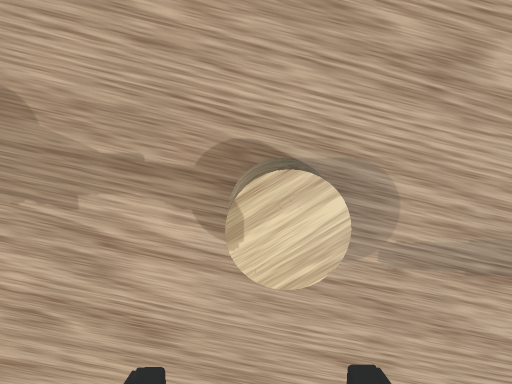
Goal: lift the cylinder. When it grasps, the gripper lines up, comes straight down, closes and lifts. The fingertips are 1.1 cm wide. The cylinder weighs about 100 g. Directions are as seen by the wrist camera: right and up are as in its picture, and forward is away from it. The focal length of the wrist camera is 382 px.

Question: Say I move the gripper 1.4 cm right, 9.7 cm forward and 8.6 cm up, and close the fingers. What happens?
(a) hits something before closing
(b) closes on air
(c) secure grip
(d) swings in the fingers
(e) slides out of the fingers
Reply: e

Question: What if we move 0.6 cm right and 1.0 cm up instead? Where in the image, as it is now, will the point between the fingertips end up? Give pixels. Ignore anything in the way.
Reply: (273, 354)

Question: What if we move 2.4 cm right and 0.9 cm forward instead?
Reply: (321, 369)

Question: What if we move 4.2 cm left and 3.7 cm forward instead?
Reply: (158, 341)

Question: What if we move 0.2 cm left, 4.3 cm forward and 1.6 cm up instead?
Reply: (251, 300)
